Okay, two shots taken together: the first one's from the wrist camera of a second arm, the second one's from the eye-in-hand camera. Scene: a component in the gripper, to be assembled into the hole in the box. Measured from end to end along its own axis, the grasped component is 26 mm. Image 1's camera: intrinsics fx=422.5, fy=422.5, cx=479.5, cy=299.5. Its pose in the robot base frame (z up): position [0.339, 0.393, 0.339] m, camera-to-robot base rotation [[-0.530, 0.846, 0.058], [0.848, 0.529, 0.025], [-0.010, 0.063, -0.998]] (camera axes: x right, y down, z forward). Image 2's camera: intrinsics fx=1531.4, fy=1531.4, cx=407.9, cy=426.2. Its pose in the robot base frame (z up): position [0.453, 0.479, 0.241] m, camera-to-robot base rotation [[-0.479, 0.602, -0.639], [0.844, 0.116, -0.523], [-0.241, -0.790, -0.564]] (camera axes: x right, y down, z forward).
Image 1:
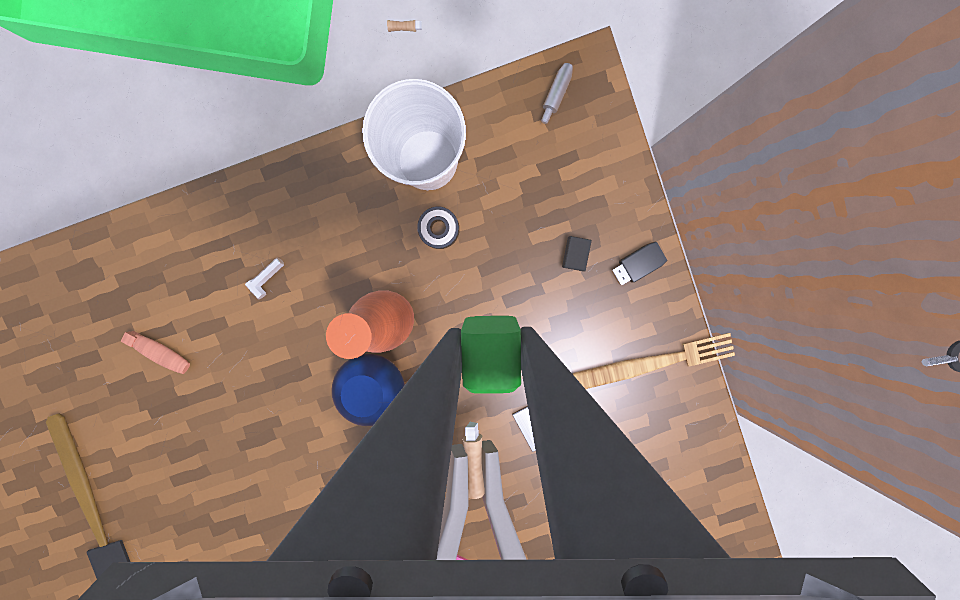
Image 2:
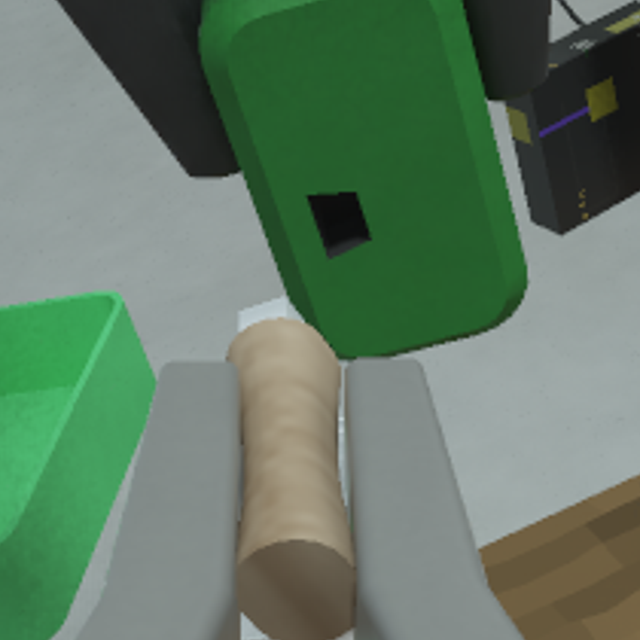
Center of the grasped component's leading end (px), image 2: (281, 327)
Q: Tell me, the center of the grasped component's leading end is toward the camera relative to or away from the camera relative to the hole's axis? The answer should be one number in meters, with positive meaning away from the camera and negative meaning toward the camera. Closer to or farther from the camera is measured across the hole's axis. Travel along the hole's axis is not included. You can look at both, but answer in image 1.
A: -0.0028
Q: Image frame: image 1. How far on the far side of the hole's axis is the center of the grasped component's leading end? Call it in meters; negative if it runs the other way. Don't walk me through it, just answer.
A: -0.0028
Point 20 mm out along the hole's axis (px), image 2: (353, 375)
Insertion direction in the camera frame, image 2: [-0.08, -0.61, 0.79]
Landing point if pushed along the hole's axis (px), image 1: (470, 379)
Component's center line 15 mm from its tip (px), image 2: (291, 466)
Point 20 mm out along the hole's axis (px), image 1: (483, 429)
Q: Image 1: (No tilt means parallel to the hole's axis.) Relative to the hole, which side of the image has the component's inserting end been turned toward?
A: Left
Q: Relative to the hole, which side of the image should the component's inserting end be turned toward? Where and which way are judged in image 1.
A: Right
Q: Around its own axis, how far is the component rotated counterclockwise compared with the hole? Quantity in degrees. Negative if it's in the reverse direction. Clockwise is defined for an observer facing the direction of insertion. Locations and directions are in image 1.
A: 15
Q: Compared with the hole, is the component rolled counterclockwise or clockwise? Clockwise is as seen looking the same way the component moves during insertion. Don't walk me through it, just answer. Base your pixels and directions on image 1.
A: Counterclockwise
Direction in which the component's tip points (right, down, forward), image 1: [-0.05, -0.99, -0.12]
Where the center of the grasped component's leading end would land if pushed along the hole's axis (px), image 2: (278, 202)
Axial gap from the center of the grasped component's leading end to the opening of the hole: 0.0167 m
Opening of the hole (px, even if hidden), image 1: (482, 376)
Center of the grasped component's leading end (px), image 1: (471, 424)
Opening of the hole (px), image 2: (340, 222)
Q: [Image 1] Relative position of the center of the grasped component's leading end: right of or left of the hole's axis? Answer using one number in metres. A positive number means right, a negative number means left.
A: -0.0042
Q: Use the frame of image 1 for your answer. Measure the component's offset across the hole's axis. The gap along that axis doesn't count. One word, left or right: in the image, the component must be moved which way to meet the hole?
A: right
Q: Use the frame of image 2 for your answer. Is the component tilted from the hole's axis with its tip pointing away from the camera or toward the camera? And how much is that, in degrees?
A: 1 degree away
